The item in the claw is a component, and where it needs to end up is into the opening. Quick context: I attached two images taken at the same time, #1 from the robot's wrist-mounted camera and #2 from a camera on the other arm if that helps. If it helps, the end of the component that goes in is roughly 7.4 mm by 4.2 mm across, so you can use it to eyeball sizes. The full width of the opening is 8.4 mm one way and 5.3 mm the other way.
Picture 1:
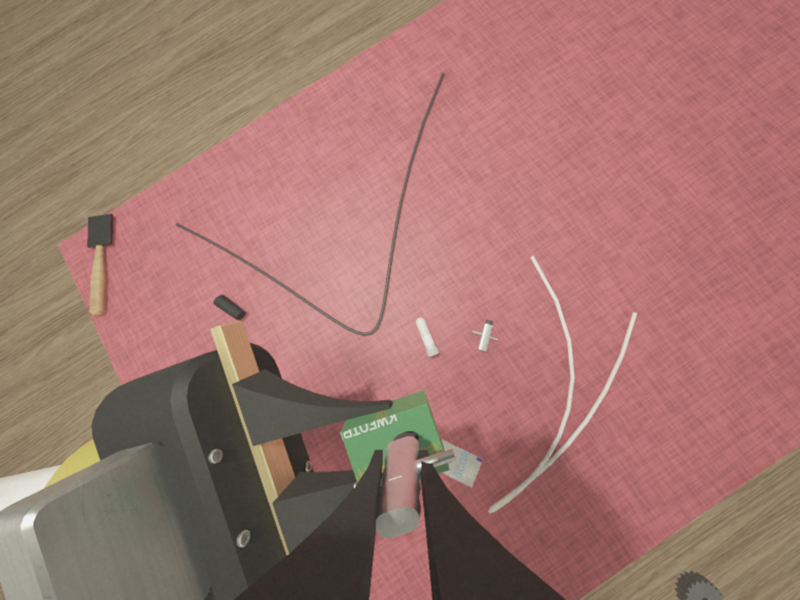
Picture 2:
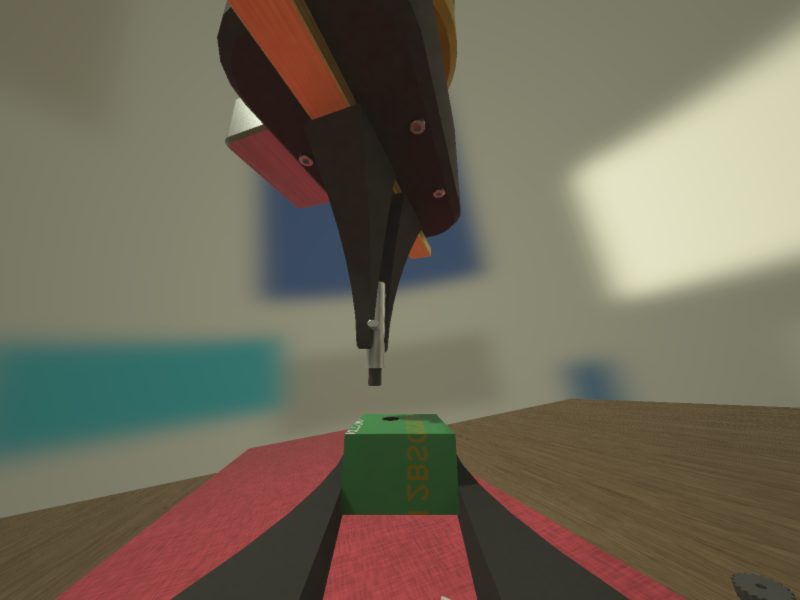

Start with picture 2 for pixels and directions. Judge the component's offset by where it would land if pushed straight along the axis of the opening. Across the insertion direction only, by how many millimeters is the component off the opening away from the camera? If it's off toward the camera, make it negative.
+0.7 mm

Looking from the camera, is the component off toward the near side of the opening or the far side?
Far side

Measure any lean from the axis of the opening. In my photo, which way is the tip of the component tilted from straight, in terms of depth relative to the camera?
Away from the camera

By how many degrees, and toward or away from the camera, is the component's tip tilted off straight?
2 degrees, away from the camera.

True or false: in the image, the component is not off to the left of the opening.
False
